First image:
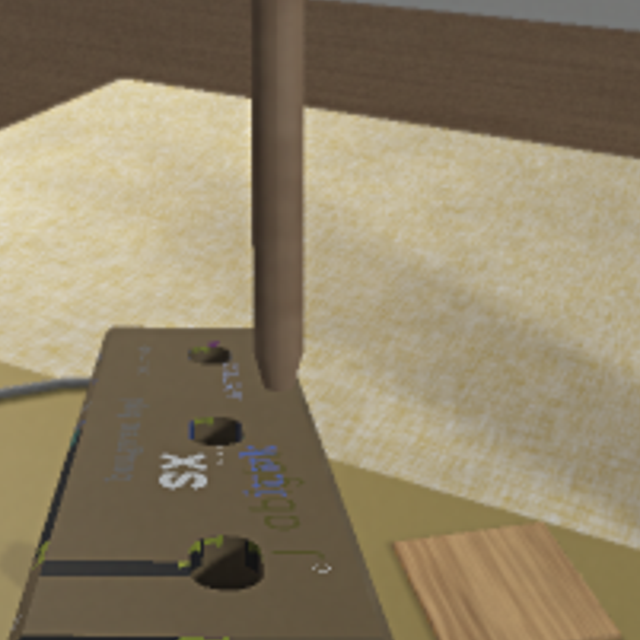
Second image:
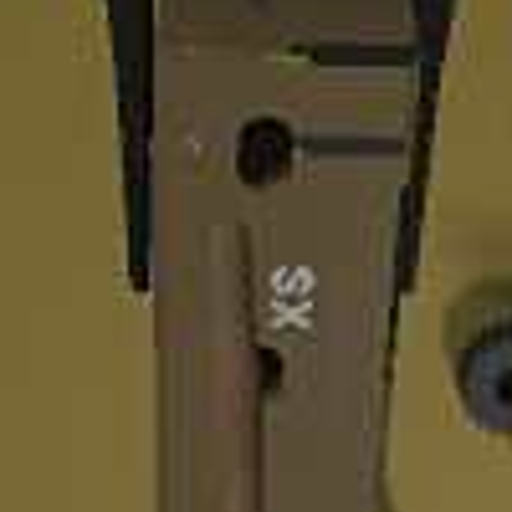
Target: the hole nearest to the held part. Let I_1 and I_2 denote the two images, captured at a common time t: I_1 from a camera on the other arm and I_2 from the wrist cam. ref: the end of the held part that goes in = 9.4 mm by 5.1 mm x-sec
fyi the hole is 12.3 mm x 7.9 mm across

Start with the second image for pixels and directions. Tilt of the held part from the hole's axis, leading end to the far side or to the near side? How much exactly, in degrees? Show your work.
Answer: If it were straight, the held part would be seen about 35° from end-on
It's seen about 33° from end-on
Its tail end leans 35 - 33 = 2° to the near side, so its leading end points to the far side
Final answer: far side, 2 degrees
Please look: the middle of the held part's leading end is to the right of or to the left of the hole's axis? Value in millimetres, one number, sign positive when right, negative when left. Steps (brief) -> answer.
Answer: Leading end at [228, 235], hole at [265, 154]
Gap along the axis ≈ 20.1 mm
Pushed straight in, it lands at [229, 153]
Its miss has a component of 35.4 px left
Scale that way ≈ 7.13 px/mm
Offset = 35.4 / 7.13 = 5.0 mm
Final answer: -5.0
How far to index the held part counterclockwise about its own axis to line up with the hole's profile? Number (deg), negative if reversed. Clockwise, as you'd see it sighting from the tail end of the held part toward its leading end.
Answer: 5
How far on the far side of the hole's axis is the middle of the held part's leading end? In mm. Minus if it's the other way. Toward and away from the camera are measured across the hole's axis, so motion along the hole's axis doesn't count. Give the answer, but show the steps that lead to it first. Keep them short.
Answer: The second image: leading end at [228, 235], hole at [265, 154]
The first image: leading end at [278, 382], hole at [226, 561]
Let g be the gap along the axis, d the offset away from the second image's camera, and s the offset to the right in the second image
s ≈ -5.0 mm
In the second image it looks 10.3 mm out along the axis: 0.53 g + 0.85 d + 0.02 s = 10.3
In the first image it looks 18.0 mm out along the axis: 0.89 g + 0.46 d - 0.03 s = 18.0
Solving: g = 20.3 mm, d = -0.4 mm
Final answer: -0.4
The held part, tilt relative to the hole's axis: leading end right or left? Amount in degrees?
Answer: left, 2 degrees
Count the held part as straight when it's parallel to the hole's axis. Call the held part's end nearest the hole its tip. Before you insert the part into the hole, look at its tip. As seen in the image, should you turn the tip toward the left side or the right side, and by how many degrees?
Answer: The right side, 2 degrees
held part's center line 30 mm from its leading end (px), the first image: [277, 89]
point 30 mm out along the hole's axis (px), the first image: [233, 288]
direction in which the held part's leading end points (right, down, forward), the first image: [0.01, 0.98, 0.20]
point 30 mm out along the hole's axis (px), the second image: [267, 281]
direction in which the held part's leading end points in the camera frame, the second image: [-0.10, -0.48, 0.87]
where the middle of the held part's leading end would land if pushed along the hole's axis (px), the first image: [272, 562]
